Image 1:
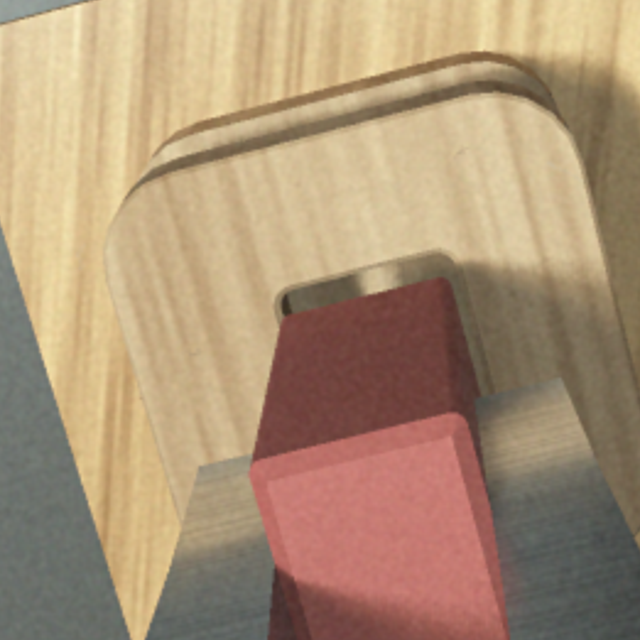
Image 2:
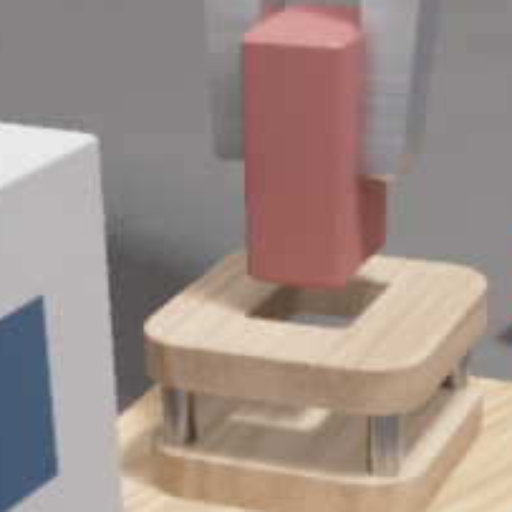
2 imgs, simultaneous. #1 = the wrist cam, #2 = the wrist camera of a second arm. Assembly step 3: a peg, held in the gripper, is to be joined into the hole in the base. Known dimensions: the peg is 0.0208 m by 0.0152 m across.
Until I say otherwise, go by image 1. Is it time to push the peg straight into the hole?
Yes. It's lined up and straight, so slide it straight in.
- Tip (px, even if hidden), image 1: [393, 403]
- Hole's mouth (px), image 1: [394, 385]
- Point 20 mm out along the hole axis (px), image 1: [393, 468]
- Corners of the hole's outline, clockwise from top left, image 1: [276, 295], [451, 251], [510, 474], [339, 516]
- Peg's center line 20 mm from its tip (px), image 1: [393, 491]
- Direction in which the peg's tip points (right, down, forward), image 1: [0.03, -0.20, 0.98]
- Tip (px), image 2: [318, 265]
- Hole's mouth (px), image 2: [318, 297]
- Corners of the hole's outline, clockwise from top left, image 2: [242, 316], [295, 269], [392, 280], [344, 328]
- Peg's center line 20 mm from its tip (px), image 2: [316, 133]
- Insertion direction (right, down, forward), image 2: [0.02, 0.86, 0.51]
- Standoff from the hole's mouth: 5.2 mm
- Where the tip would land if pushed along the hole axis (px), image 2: [318, 298]
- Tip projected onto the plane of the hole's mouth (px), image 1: [393, 383]
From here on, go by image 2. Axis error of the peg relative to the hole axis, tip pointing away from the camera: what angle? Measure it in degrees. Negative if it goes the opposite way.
0
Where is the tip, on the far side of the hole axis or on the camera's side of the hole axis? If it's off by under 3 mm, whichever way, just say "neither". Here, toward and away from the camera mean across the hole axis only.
neither
